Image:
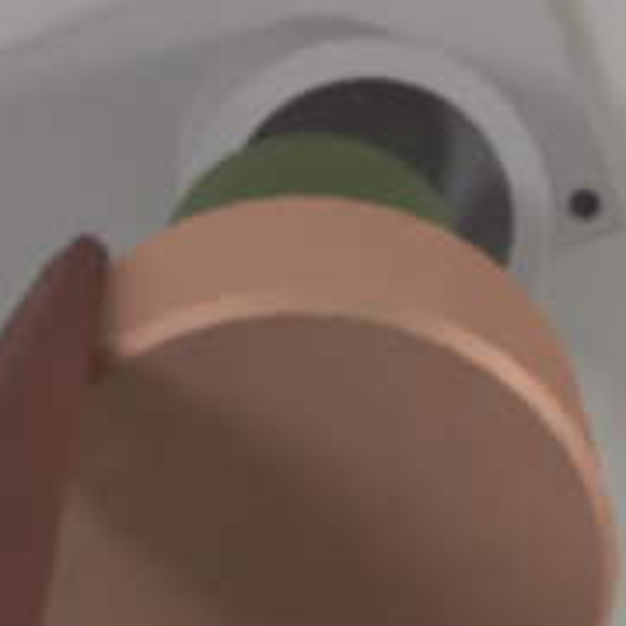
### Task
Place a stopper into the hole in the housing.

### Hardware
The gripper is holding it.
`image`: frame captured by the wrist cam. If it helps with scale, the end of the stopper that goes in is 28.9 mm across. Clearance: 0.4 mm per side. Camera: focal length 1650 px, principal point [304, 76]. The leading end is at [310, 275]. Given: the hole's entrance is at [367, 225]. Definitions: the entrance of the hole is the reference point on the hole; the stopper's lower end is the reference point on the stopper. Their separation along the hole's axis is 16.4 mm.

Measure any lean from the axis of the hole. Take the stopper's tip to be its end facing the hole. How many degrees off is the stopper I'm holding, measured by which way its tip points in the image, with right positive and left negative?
5°

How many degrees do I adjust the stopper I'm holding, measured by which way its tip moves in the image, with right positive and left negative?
-5°

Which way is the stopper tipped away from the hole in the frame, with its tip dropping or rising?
rising

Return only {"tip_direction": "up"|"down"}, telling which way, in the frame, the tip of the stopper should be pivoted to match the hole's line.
{"tip_direction": "down"}

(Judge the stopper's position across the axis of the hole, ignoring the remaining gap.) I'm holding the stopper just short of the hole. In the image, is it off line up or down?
down

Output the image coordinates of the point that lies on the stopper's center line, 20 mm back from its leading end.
[307, 387]

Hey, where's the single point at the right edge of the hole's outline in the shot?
[514, 223]

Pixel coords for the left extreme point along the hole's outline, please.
[219, 227]

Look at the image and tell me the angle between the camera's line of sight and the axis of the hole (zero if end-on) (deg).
12

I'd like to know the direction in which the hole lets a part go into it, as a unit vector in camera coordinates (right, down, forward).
[-0.08, -0.08, 0.99]

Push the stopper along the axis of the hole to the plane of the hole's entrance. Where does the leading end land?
[296, 242]
